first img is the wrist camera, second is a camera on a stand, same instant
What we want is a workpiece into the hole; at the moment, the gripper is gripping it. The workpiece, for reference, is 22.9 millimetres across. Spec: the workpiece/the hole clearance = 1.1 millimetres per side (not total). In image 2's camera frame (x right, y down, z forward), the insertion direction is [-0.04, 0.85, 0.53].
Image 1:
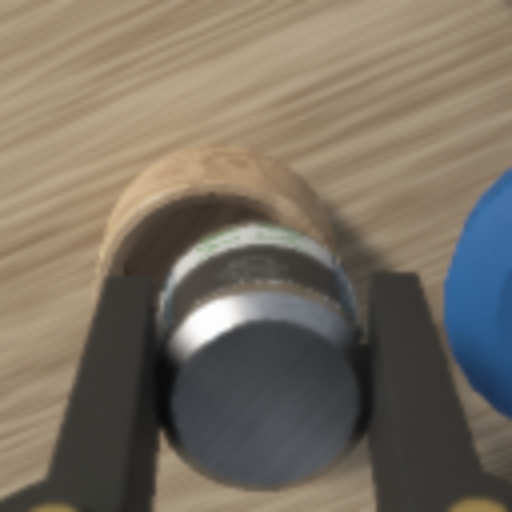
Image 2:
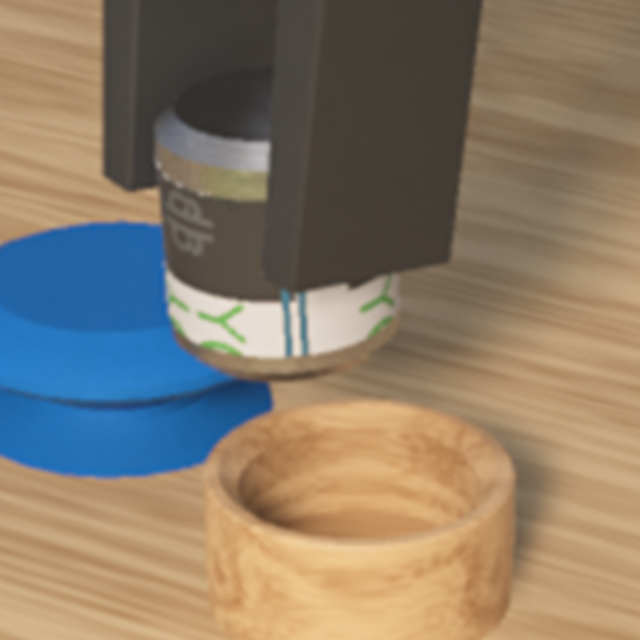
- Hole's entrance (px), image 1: [217, 298]
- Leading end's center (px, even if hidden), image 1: [257, 307]
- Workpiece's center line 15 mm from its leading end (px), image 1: [262, 361]
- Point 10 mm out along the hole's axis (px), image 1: [215, 332]
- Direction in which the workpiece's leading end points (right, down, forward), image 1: [-0.03, -0.41, 0.91]
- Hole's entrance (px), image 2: [359, 469]
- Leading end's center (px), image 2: [286, 339]
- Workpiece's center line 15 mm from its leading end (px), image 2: [278, 201]
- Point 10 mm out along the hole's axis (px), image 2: [359, 382]
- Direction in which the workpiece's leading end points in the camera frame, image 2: [0.00, 0.85, 0.52]
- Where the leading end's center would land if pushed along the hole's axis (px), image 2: [289, 463]
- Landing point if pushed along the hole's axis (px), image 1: [256, 260]
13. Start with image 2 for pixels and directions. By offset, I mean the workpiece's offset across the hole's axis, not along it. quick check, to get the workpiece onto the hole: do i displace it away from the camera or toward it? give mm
toward the camera, 1 mm
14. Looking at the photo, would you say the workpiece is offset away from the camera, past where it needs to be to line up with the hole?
Yes
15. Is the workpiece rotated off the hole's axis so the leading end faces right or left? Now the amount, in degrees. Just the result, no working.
2° right
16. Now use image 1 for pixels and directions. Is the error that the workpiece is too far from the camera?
No
